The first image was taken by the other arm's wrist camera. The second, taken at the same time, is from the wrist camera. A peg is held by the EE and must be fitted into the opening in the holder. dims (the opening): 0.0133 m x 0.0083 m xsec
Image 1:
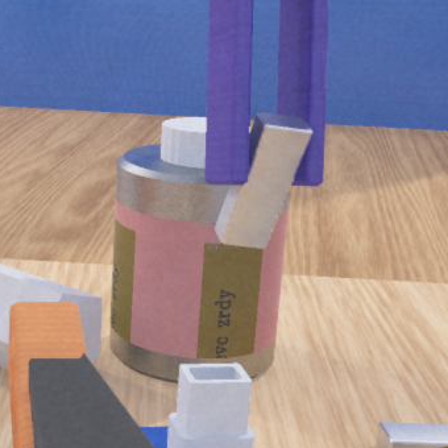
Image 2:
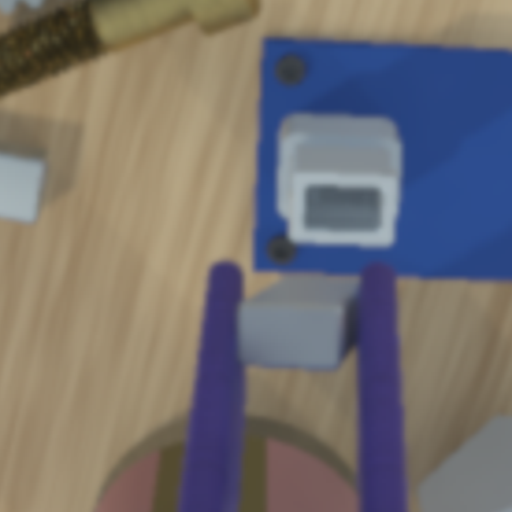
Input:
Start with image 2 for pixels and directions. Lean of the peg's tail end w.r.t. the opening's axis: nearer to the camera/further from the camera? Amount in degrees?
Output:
nearer, 17 degrees
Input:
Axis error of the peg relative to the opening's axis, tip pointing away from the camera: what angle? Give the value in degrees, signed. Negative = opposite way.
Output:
17
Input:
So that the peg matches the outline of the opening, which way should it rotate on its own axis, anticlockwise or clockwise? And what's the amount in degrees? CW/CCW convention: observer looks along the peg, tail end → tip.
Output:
clockwise, 3 degrees
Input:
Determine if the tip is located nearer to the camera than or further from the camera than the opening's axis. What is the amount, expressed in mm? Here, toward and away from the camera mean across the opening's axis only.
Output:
further, 0.5 mm
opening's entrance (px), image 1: (215, 372)
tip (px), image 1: (239, 239)
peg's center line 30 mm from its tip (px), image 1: (277, 141)
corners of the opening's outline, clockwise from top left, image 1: (187, 367), (234, 366), (243, 378), (195, 379)
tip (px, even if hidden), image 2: (324, 304)
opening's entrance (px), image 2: (343, 209)
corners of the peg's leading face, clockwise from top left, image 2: (284, 278), (366, 281), (365, 329), (283, 326)
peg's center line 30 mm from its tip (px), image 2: (295, 330)
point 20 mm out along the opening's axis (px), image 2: (348, 251)
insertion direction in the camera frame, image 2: [-0.05, -0.34, 0.94]
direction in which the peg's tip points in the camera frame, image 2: [0.09, -0.05, 0.99]
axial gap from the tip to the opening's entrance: 38.6 mm
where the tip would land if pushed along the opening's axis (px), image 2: (318, 214)
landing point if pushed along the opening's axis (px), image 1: (228, 370)
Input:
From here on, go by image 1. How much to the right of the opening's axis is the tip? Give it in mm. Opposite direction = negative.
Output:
3.6
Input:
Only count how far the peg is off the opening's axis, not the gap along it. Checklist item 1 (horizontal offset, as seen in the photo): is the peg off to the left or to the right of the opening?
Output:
Right
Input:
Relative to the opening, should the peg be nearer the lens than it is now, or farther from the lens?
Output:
Nearer
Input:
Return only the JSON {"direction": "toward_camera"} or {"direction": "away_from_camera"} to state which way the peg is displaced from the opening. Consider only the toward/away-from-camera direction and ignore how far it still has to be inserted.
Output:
{"direction": "away_from_camera"}
